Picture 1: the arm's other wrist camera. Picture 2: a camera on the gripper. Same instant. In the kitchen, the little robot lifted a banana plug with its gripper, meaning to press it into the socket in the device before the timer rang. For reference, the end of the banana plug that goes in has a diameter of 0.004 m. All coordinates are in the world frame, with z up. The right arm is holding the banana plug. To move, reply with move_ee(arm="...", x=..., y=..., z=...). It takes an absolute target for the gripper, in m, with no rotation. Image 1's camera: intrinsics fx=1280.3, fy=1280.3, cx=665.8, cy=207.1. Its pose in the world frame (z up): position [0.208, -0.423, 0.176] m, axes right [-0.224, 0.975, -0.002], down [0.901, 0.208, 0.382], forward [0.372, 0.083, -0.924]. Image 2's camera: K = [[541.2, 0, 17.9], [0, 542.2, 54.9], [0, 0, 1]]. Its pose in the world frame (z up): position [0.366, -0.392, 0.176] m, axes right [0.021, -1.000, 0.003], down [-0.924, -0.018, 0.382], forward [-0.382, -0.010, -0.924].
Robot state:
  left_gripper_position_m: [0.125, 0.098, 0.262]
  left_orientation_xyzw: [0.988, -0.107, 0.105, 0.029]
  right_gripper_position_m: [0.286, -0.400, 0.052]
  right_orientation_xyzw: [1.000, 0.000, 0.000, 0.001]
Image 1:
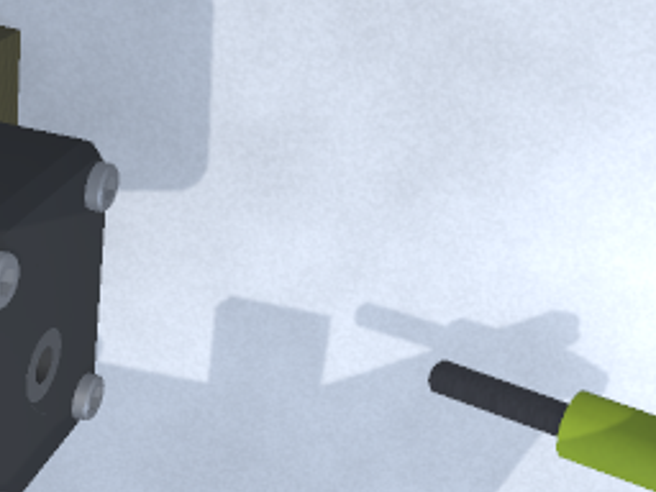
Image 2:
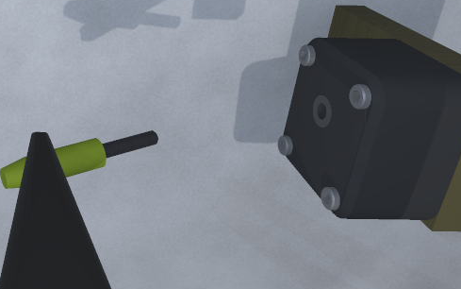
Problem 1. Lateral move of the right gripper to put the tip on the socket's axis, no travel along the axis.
move_ee(arm="right", x=0.295, y=-0.400, z=0.052)
